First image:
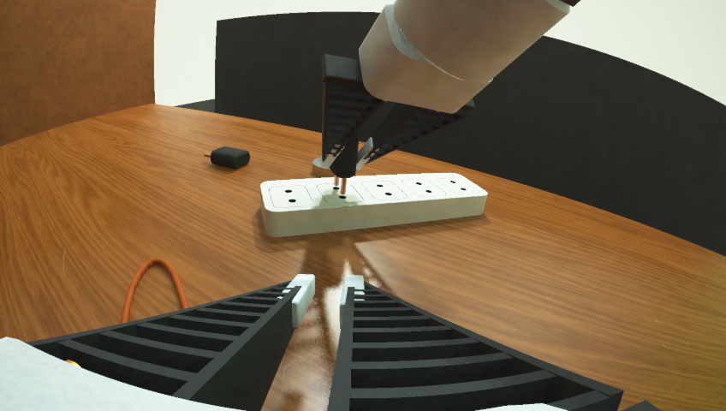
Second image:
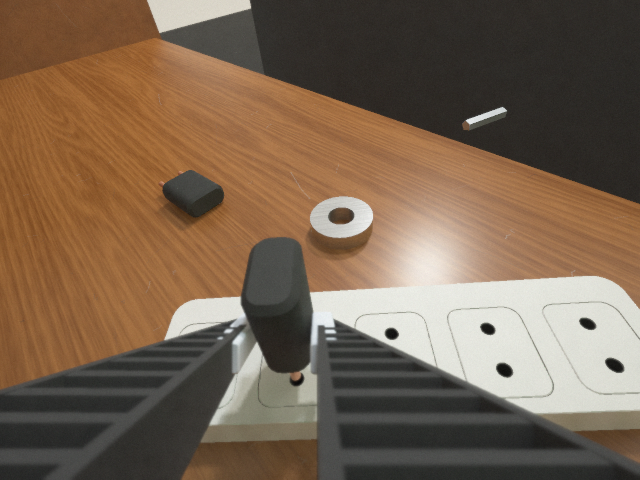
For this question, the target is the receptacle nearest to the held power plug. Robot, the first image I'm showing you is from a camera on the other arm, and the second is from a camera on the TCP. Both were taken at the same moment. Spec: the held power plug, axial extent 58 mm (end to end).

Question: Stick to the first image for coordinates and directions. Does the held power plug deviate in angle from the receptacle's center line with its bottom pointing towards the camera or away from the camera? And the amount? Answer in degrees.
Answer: 0 degrees
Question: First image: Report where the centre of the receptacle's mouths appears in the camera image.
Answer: [339, 192]
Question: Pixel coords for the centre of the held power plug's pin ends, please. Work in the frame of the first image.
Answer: [339, 189]
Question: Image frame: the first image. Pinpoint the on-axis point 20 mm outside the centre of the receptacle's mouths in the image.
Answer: [340, 170]
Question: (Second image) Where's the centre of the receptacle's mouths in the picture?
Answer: [297, 357]
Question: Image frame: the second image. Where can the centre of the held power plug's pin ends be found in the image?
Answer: [296, 354]
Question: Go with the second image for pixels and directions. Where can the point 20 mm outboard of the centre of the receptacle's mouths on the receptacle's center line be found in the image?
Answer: [290, 334]
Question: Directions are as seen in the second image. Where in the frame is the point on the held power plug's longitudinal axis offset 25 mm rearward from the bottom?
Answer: [287, 323]
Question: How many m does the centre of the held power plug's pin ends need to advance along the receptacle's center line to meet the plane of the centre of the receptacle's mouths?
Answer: 0.0030 m
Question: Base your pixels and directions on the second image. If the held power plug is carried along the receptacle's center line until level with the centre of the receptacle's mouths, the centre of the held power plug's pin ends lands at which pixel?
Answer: [297, 357]
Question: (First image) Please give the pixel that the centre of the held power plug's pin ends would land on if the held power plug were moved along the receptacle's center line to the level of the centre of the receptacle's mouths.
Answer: [339, 192]
